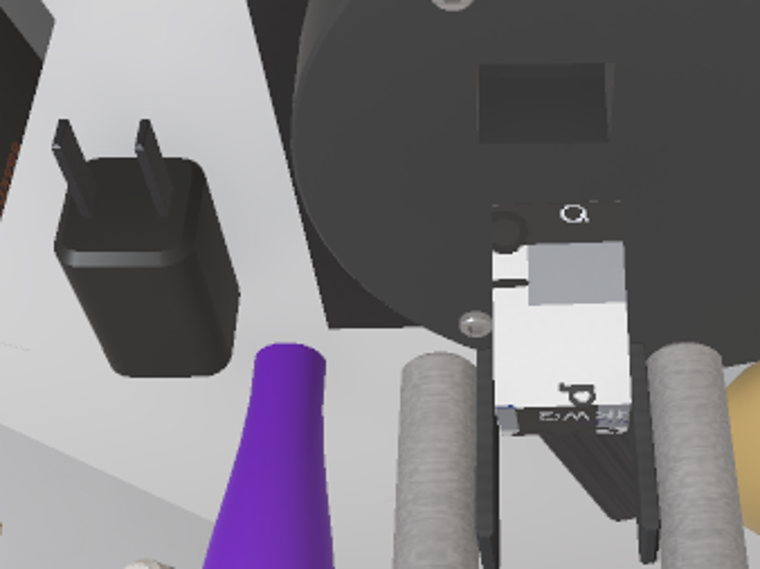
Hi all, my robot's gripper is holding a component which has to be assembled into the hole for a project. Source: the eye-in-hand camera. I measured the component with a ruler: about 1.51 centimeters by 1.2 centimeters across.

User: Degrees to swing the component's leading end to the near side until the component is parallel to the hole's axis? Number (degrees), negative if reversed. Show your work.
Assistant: If it were straight, the component would be seen about 51° from end-on
It's seen about 65° from end-on
Its rear end leans 65 - 51 = 14° to the far side, so its leading end points to the near side
Final answer: -14
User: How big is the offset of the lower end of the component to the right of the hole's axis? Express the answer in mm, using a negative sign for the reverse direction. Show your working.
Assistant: Leading end at [557, 224], hole at [544, 105]
Gap along the axis ≈ 19.4 mm
Pushed straight in, it lands at [552, 107]
Its miss has a component of 7.7 px right
Scale that way ≈ 7.73 px/mm
Offset = 7.7 / 7.73 = 1.0 mm
Final answer: 1.0
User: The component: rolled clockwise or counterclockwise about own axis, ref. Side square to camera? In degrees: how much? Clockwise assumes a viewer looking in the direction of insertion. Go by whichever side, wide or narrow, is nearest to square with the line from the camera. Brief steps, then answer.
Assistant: Across its leading end, its midline runs from [495, 226] to [619, 222]
Square to the camera, that would run from [494, 226] to [619, 222]
So it's rolled about 0°
Final answer: 0°
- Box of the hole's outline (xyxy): [474, 63, 615, 144]
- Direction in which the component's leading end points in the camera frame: [-0.03, -0.95, 0.32]
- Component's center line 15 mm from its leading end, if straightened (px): [561, 326]
